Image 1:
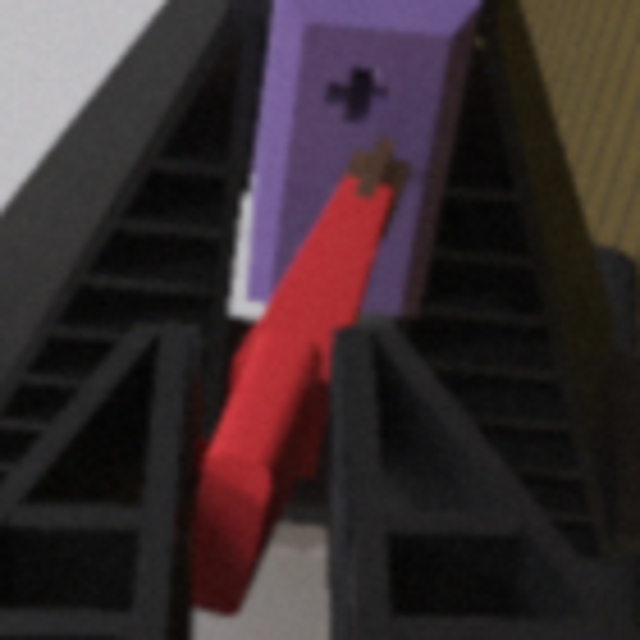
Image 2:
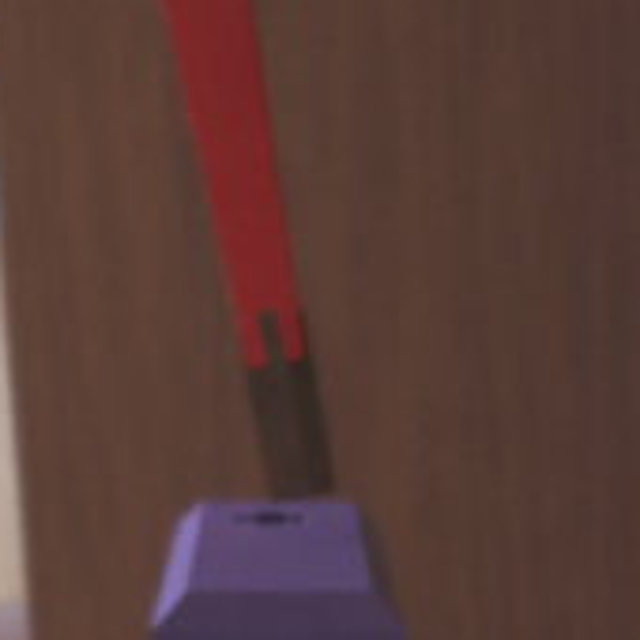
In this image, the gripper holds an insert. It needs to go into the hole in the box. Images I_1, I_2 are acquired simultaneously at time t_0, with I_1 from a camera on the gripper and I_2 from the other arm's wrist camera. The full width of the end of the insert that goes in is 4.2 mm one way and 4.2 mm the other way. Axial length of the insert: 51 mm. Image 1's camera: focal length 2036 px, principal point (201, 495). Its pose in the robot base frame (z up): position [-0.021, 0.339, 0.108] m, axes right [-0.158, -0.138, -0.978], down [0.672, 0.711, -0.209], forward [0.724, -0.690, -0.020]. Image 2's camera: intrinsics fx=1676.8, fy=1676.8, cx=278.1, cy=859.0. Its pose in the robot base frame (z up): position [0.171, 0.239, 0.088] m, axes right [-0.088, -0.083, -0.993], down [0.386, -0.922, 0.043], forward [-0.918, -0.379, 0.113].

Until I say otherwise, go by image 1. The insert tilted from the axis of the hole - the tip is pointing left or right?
right
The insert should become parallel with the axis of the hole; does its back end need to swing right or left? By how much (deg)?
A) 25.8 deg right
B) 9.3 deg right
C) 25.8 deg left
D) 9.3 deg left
B
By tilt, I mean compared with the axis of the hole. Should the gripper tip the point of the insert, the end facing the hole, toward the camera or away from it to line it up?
Toward the camera
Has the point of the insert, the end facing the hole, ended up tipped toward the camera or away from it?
Away from it
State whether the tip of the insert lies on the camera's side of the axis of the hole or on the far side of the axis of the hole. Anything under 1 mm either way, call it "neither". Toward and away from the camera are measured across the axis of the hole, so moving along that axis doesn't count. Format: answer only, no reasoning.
far side
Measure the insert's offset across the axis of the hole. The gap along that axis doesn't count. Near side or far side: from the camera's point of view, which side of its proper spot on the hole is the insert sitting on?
Far side
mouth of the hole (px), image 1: (360, 96)
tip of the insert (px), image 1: (381, 162)
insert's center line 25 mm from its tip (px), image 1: (318, 314)
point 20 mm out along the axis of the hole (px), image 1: (359, 280)
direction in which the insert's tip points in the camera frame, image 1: [0.23, -0.51, 0.83]
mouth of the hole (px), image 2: (270, 518)
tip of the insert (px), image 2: (304, 497)
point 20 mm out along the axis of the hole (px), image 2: (270, 188)
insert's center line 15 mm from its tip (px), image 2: (256, 252)
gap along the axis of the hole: 2.1 mm
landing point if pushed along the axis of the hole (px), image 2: (303, 531)
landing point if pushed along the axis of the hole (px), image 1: (381, 144)
